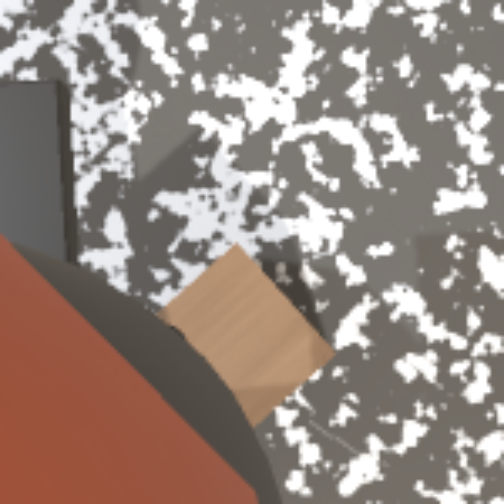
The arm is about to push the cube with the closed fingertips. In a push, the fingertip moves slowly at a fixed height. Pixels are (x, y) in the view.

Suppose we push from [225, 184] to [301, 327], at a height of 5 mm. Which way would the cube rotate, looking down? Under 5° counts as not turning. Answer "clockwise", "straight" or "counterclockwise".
clockwise
